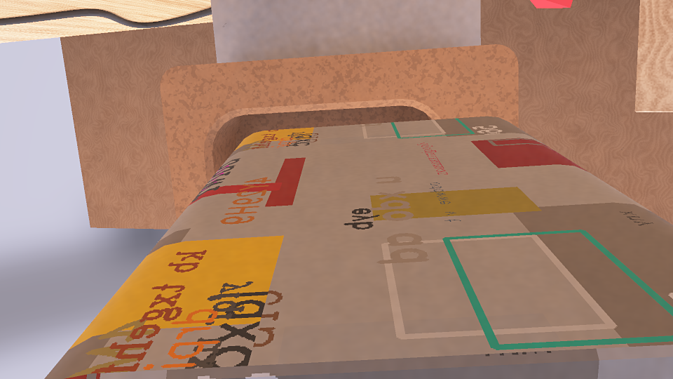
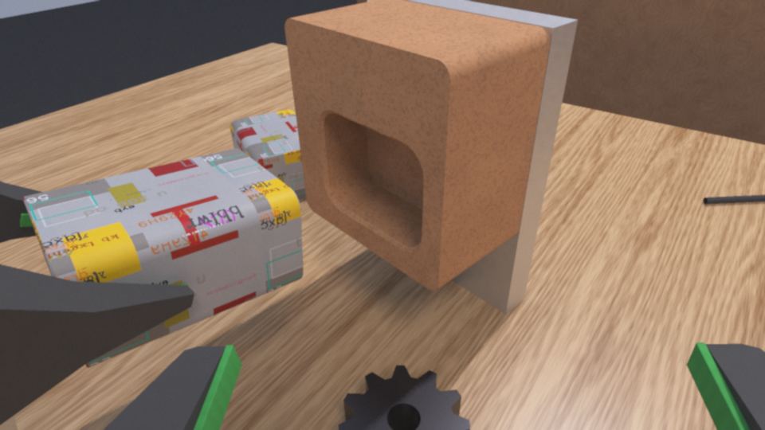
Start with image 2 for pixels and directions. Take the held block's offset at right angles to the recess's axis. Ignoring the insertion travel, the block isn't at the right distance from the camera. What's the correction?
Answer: Bring it closer to the camera.

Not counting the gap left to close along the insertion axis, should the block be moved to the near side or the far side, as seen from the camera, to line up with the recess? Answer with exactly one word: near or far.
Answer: near

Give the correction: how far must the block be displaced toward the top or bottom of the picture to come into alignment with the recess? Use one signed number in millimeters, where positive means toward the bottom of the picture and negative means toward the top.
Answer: +5.0 mm

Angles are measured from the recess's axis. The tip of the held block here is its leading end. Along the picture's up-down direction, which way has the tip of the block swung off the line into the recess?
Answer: Downward

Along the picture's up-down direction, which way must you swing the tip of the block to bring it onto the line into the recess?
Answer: Upward

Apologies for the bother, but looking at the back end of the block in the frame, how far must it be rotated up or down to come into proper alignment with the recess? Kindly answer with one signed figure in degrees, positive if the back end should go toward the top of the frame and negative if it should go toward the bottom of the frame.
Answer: -6°
